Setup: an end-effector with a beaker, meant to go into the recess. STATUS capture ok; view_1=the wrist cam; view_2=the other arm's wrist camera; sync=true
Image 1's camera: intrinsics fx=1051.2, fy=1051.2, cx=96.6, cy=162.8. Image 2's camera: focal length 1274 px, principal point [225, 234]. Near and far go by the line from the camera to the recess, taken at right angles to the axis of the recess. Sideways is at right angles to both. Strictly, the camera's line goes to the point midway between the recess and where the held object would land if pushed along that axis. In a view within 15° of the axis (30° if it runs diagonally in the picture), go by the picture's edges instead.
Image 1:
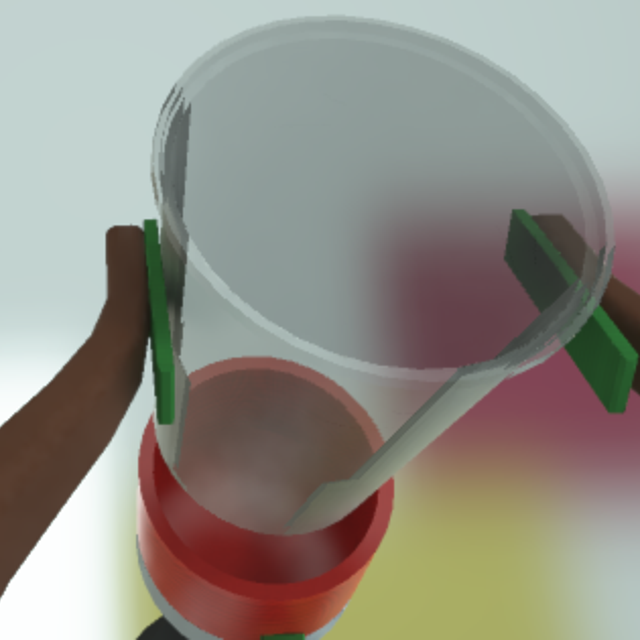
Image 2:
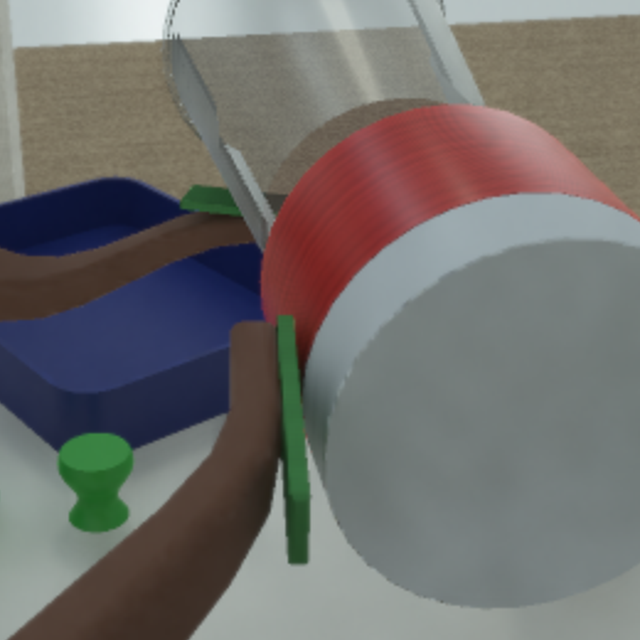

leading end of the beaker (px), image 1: [267, 420]
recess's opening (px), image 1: [264, 469]
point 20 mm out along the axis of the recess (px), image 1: [276, 422]
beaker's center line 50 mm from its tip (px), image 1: [343, 255]
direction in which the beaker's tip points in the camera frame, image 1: [-0.08, 0.63, 0.77]
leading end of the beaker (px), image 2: [390, 217]
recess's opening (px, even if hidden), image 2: [433, 270]
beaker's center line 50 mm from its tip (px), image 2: [322, 80]
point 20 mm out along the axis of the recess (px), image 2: [394, 210]
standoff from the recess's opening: 2.1 cm
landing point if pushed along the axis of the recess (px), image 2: [430, 282]
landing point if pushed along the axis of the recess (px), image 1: [255, 471]

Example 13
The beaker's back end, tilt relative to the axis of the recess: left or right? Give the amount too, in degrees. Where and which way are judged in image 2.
right, 3°

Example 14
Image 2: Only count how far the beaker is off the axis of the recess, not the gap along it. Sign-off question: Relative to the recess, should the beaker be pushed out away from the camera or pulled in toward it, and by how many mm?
In toward the camera, 1 mm

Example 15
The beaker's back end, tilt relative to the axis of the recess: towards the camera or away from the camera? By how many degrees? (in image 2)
towards, 5°

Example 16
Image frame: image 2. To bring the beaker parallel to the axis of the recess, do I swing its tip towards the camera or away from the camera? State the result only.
towards
